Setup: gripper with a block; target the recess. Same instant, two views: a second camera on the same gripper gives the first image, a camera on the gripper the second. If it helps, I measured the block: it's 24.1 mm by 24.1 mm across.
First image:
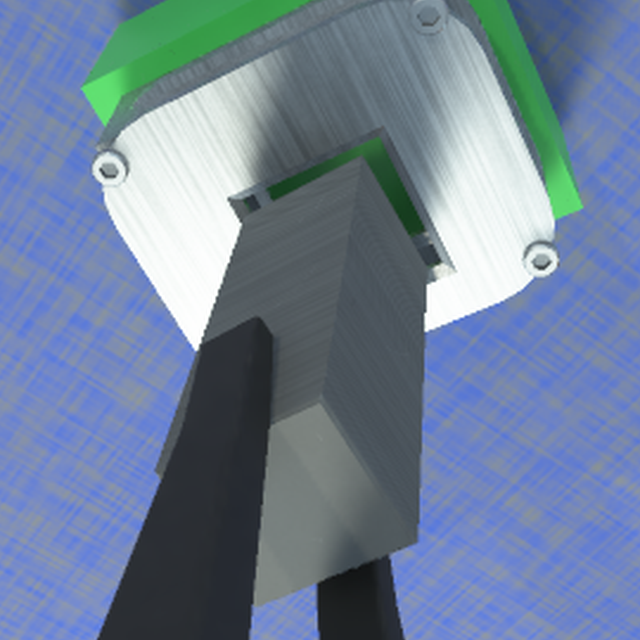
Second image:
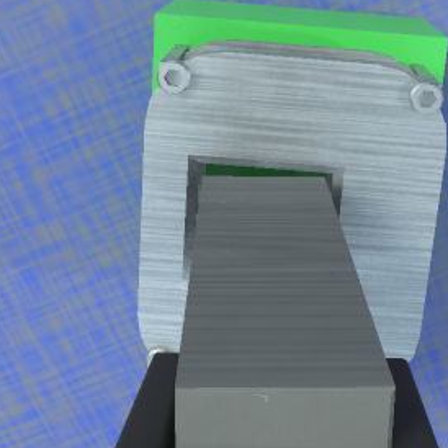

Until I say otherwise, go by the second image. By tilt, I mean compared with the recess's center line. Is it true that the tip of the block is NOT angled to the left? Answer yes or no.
no
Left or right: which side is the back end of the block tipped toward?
Right
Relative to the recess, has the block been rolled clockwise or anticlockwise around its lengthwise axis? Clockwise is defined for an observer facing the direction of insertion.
anticlockwise
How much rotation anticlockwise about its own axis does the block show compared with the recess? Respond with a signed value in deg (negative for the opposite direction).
3
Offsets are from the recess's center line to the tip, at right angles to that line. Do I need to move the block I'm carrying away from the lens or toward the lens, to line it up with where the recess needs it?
I need to move it away from the lens.
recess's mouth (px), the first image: [343, 235]
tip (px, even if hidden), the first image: [336, 240]
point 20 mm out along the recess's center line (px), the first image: [338, 288]
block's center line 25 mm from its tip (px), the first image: [325, 302]
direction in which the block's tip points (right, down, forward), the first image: [0.10, -0.51, 0.85]
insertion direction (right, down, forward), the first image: [0.07, -0.56, 0.83]
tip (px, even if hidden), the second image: [262, 232]
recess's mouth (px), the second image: [260, 234]
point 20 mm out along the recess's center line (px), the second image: [257, 271]
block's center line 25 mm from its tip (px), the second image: [266, 281]
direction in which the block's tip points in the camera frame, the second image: [-0.05, -0.30, 0.95]
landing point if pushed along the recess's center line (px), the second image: [263, 229]
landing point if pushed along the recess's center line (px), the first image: [337, 236]
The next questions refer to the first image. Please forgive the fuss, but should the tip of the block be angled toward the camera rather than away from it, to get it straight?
Yes
